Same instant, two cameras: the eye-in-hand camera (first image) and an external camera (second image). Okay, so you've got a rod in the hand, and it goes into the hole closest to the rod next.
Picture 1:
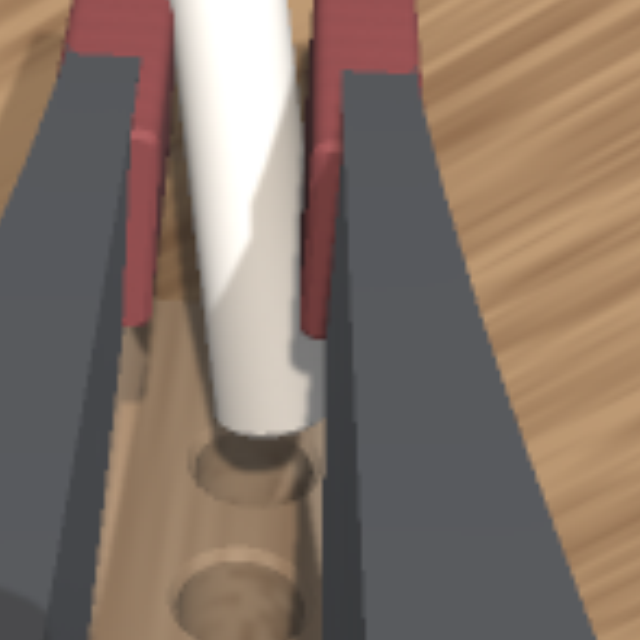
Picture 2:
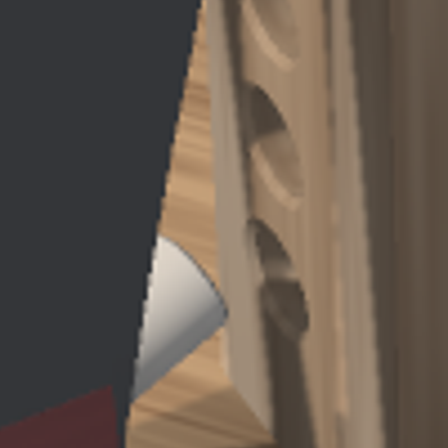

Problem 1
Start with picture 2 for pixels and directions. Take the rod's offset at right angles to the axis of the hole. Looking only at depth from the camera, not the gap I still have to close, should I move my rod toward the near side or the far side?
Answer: Toward the far side.
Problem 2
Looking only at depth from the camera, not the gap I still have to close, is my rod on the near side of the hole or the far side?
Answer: It's on the near side.
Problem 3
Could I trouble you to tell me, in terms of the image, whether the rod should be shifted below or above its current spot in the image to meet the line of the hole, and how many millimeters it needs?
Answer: Below, 3 mm
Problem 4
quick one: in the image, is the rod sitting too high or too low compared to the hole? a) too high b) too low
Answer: a
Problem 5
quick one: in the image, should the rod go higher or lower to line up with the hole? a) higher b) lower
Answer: b
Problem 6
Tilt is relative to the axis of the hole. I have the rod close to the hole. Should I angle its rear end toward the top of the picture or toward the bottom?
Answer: Top
